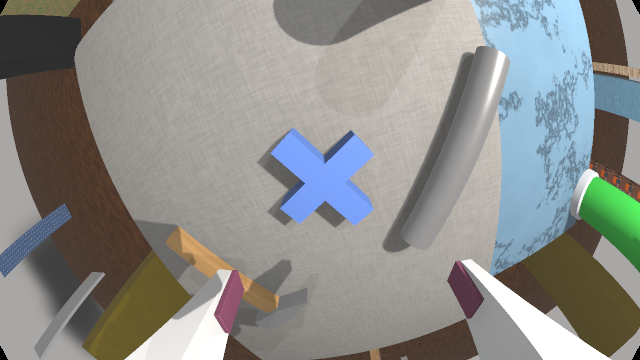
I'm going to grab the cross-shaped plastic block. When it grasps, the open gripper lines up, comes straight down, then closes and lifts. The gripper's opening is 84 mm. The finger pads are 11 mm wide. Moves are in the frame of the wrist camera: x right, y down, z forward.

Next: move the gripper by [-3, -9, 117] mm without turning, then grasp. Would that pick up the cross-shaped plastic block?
No.
